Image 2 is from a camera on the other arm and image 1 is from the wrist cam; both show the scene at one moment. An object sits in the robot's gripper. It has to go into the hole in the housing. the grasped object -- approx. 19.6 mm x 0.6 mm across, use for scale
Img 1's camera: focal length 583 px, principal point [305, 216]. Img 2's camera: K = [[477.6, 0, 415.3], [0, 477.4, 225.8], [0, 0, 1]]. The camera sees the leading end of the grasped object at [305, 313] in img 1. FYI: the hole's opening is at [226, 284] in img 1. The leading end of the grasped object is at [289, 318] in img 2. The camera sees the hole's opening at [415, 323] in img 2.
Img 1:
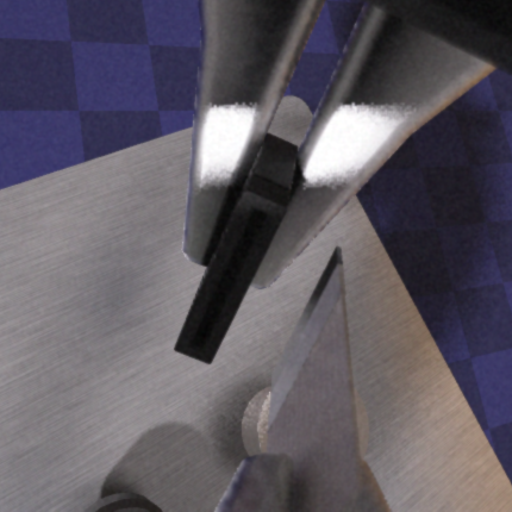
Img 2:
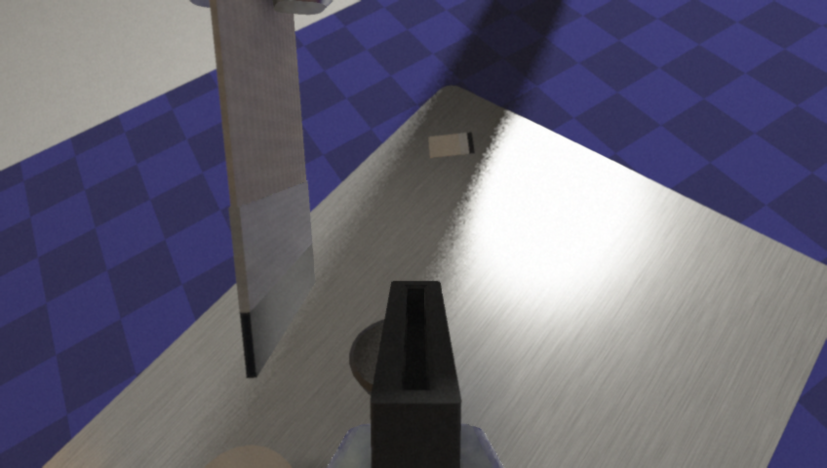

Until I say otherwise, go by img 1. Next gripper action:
Tilt the object's back end 2 degrees to the left, pivoting on its leading end. Shift the object 0.010 m to the left and 0.002 m nearer to the camera. Then slide it straight in.
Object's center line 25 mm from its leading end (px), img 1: [302, 492]
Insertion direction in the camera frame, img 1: [0.04, -0.41, 0.91]
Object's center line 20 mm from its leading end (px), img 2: [266, 50]
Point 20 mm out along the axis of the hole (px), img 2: [415, 63]
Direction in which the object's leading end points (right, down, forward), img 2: [0.04, 0.99, 0.17]
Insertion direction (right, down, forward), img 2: [0.00, 0.99, 0.17]
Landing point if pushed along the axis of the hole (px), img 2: [290, 327]
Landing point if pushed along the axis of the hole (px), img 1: [305, 309]
